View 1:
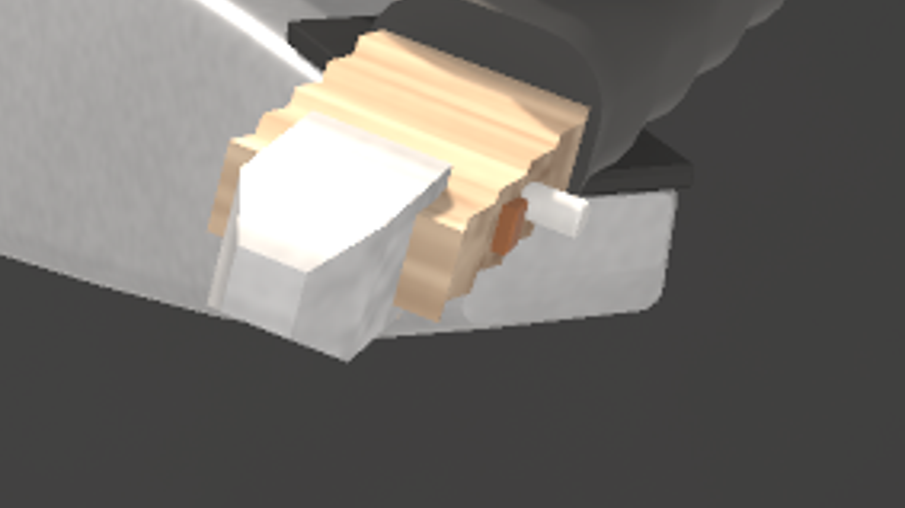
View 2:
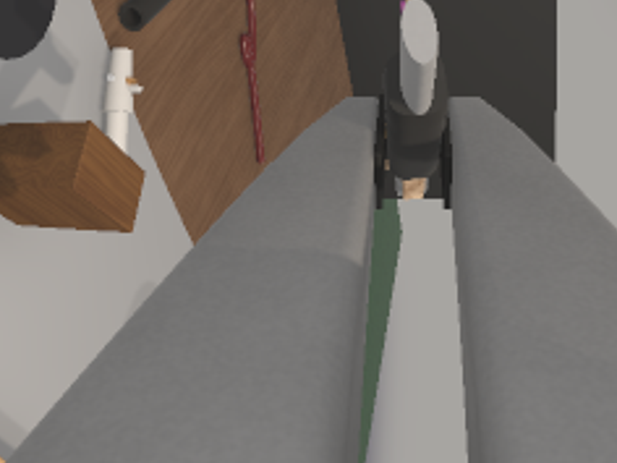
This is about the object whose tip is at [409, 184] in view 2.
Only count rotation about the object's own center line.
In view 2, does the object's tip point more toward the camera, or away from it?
Away
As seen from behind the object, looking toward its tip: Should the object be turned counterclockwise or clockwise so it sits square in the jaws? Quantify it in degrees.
7 degrees clockwise
